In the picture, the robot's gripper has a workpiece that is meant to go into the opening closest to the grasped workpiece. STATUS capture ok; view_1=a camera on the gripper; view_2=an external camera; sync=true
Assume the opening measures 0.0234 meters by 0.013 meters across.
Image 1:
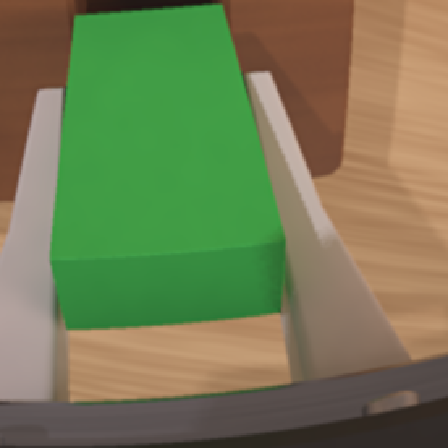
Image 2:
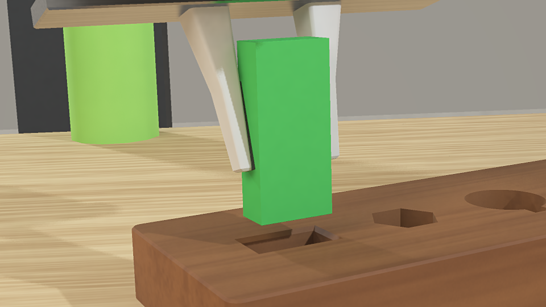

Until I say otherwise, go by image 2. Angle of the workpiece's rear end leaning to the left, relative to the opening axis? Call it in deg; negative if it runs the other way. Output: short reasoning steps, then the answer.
Tip at [287, 215]
30 mm back along its center line: [284, 107]
If it were straight, that would be at [285, 107]
The difference has a component of 0.2 px to the left
At about 3.73 px/mm, that's 0.2 / 3.73 = 0.1 mm
Its rear end leans asin(0.1 / 30) = 0° that way
So: 0
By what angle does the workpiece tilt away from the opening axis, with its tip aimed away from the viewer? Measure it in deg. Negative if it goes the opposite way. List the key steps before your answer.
Tip at [287, 215]
30 mm back along its center line: [284, 107]
If it were straight, that would be at [285, 107]
The difference has a component of 0.1 px away from the viewer
At about 0.54 px/mm, that's 0.1 / 0.54 = 0.2 mm
Its rear end leans asin(0.2 / 30) = 0° that way
So: 0
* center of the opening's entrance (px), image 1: [150, 20]
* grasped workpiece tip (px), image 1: [151, 43]
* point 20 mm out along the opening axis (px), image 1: [155, 90]
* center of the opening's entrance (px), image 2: [288, 238]
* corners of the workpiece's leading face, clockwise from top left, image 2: [243, 216], [311, 205], [332, 213], [261, 225]
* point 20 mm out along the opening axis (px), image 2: [286, 168]
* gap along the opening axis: 6.8 mm
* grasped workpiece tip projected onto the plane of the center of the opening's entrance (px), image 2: [288, 238]
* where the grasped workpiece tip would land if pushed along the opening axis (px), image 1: [149, 21]
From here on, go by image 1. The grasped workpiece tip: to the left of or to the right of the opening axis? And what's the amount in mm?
left, 0.1 mm
